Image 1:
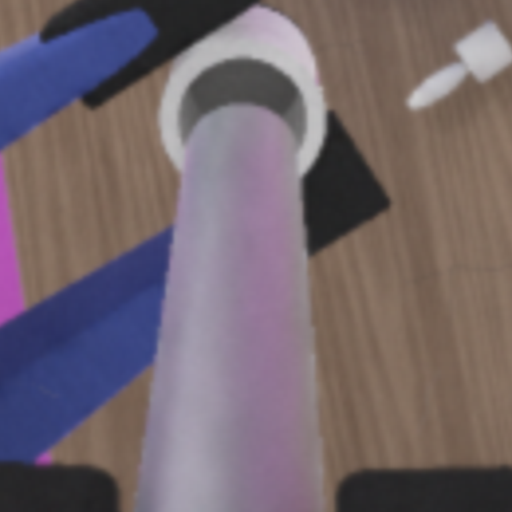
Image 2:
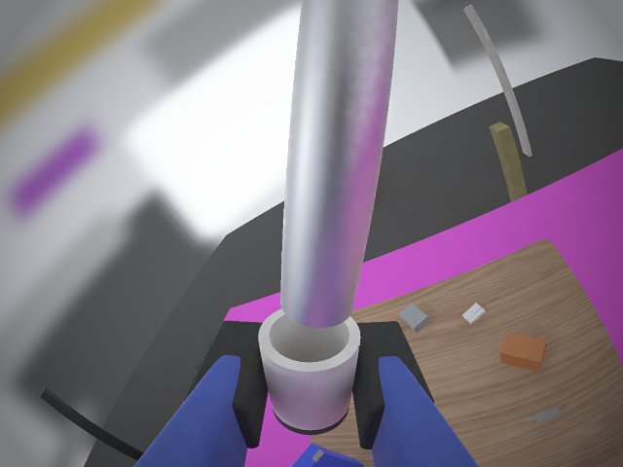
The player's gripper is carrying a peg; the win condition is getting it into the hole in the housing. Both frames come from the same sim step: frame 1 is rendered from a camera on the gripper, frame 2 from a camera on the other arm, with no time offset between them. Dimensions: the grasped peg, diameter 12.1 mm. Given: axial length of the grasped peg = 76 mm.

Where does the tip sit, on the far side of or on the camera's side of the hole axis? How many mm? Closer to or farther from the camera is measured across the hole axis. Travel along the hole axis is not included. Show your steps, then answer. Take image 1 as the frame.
Image 1: tip at (242, 153), hole at (242, 121)
Image 2: tip at (316, 305), hole at (309, 332)
Let g be the gap along the axis, d the offset away from image 1's camera, and s the offset to the right in image 1
s ≈ 0.0 mm
In image 1 it looks 3.5 mm out along the axis: 0.29 g + 0.96 d = 3.5
In image 2 it looks 4.6 mm out along the axis: 0.74 g - 0.39 d + 0.55 s = 4.6
Solving: g = 7.0 mm, d = 1.5 mm
Answer: 1.5 mm to the far side

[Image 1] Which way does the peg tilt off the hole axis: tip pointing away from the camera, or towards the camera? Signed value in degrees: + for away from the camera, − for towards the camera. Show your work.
Tip at (242, 153)
50 mm back along its center line: (231, 465)
If it were straight, that would be at (234, 399)
The difference has a component of 69.4 px away from the camera
At about 12.58 px/mm, that's 69.4 / 12.58 = 5.5 mm
Its rear end leans asin(5.5 / 50) = 6° that way, so its tip points towards the camera
Answer: -6

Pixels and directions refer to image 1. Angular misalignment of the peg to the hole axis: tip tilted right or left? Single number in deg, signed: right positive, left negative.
0
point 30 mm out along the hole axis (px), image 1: (239, 220)
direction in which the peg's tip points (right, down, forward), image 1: [0.04, -0.41, 0.91]
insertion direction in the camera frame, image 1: [0.04, -0.31, 0.95]
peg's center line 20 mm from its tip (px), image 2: (330, 187)
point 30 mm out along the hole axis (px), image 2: (307, 162)
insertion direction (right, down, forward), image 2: [0.00, 0.93, 0.38]
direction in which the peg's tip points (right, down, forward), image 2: [-0.09, 0.90, 0.43]
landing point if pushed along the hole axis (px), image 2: (316, 335)
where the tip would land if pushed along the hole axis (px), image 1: (242, 134)
